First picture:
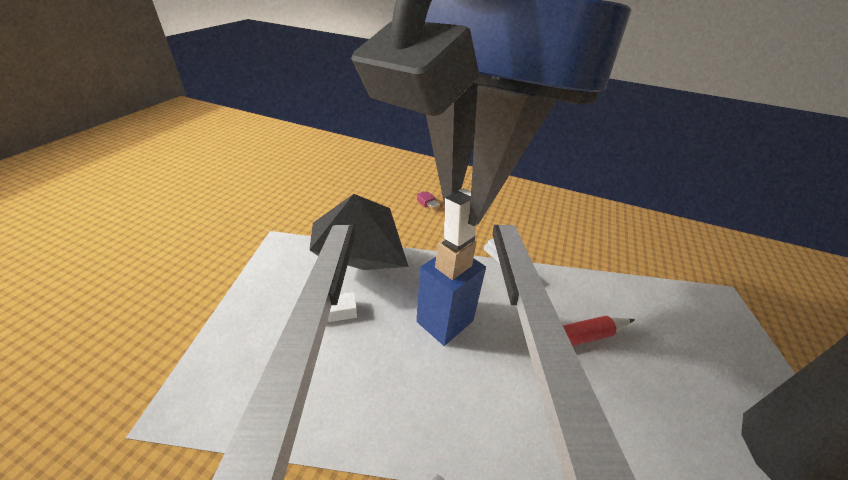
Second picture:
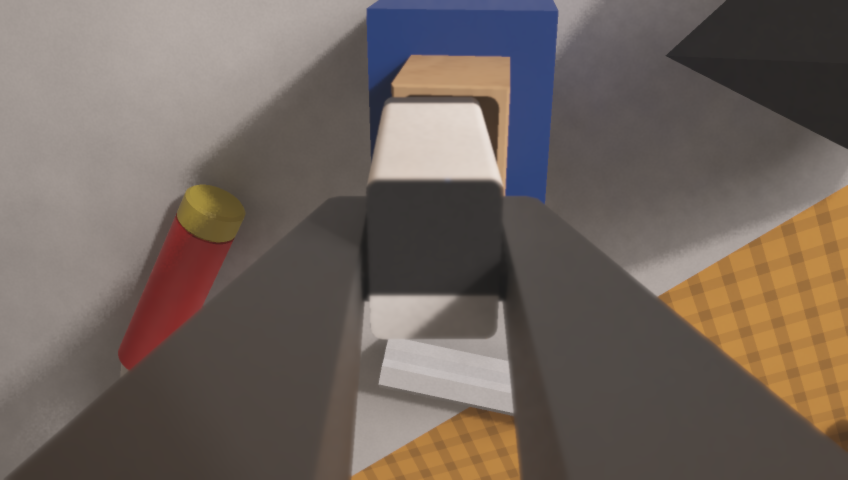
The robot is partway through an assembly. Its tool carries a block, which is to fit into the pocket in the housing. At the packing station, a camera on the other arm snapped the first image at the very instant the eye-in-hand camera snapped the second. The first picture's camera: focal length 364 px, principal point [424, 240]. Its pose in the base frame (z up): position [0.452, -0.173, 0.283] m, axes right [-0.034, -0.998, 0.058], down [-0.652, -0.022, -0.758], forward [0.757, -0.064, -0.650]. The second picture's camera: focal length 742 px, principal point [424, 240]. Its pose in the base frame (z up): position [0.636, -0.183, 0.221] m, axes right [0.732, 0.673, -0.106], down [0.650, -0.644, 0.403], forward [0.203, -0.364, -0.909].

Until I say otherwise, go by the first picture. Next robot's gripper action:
Swing the block's tail end 5.0 degrees right and 3.4 degrees to the near side, pivoting on its leading end. Move the block 1.6 mm left and 2.2 mm to the far side. Then guide it straight in.
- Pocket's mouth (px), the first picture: [457, 242]
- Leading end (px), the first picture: [459, 241]
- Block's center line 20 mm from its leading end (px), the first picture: [460, 218]
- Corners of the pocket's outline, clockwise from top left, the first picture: [440, 242], [458, 231], [474, 241], [456, 253]
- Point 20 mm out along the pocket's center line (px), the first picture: [460, 220]
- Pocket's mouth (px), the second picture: [449, 158]
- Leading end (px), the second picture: [431, 159]
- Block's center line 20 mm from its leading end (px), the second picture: [432, 205]
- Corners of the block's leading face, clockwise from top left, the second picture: [383, 96], [479, 96], [475, 217], [386, 217]
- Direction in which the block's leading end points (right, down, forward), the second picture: [0.00, -0.40, 0.91]
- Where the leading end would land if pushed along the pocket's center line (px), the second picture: [433, 152]
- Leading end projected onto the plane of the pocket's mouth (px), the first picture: [459, 244]
